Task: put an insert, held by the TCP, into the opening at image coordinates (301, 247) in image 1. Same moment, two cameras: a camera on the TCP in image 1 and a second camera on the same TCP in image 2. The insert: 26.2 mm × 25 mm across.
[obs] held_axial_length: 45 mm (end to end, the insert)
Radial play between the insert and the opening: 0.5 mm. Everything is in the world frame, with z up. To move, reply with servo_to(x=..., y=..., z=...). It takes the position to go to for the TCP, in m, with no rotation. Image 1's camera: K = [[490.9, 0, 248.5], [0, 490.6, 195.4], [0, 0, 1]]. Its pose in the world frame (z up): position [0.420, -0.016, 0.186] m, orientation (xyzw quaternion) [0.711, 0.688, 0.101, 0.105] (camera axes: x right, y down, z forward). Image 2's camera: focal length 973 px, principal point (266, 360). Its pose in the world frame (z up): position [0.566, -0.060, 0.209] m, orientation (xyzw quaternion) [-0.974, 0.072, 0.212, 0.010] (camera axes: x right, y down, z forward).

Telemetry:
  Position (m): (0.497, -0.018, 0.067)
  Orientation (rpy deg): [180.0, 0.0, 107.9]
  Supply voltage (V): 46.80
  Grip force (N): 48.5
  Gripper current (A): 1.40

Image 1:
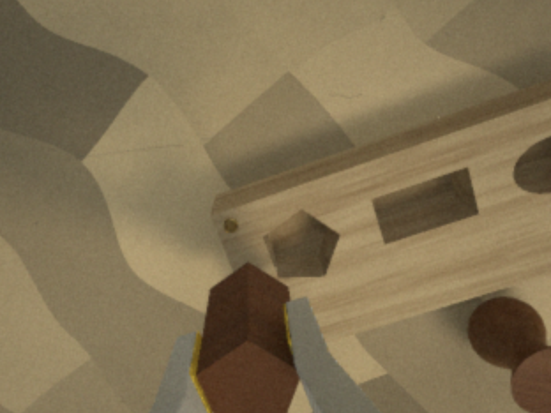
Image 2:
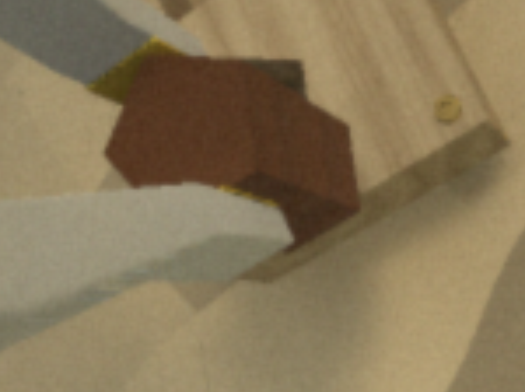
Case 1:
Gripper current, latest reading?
1.40 A
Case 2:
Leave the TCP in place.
servo_to(x=0.497, y=-0.018, z=0.067)
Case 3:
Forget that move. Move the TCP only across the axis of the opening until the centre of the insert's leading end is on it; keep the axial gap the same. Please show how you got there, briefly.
Now at (0.497, -0.018, 0.067)
Move by (-0.013, 0.019, 0.000)
x: 0.497 - 0.013 = 0.484
y: -0.018 + 0.019 = 0.001
z: 0.067 + 0.000 = 0.067
Answer: servo_to(x=0.484, y=0.001, z=0.067)
